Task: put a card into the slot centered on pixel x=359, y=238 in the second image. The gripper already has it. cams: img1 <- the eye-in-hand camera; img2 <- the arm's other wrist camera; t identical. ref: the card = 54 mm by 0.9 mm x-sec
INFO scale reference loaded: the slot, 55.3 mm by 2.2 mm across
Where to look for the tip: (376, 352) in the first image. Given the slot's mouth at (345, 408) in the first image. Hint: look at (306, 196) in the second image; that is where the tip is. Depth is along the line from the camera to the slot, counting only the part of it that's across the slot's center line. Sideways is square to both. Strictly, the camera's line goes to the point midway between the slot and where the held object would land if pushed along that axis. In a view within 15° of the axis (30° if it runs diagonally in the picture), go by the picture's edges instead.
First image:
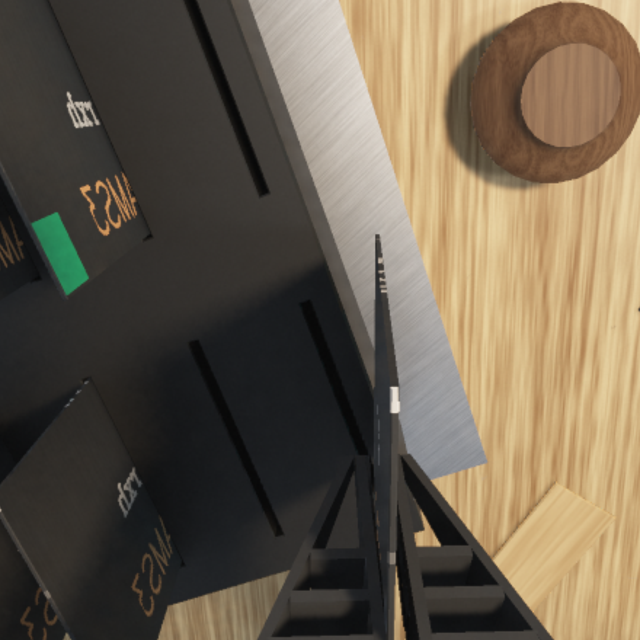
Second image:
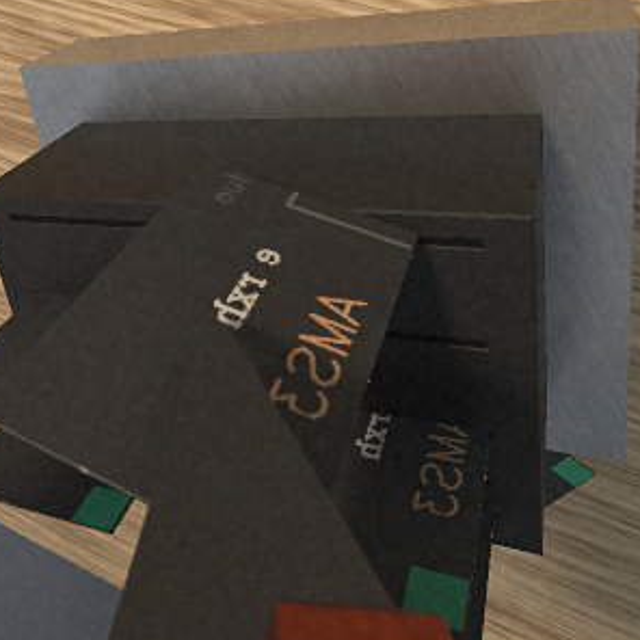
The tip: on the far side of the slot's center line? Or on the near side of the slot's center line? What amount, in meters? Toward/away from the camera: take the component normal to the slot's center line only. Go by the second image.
0.004 m to the near side
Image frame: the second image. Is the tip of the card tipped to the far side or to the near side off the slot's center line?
near side
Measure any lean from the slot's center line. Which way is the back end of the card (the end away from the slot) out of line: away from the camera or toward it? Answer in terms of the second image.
Away from the camera
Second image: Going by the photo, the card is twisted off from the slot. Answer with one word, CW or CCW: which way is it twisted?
CW
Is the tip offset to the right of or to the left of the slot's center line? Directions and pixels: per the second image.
left
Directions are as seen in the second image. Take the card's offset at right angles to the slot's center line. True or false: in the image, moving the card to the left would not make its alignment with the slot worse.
False
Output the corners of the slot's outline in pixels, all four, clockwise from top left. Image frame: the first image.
(300, 304), (310, 301), (386, 503), (378, 505)
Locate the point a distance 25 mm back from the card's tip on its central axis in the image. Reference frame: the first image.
(378, 395)
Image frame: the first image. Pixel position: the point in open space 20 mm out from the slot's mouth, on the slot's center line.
(348, 448)
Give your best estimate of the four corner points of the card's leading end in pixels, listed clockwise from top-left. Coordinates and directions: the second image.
(210, 162), (412, 231), (412, 234), (210, 165)
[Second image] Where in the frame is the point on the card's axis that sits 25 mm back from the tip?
(270, 254)
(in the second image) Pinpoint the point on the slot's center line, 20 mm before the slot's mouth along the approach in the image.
(337, 284)
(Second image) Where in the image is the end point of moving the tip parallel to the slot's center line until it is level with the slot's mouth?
(308, 194)
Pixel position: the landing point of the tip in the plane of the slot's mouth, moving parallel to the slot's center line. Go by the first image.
(376, 350)
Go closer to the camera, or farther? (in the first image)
Farther.
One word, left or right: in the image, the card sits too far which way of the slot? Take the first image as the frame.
right
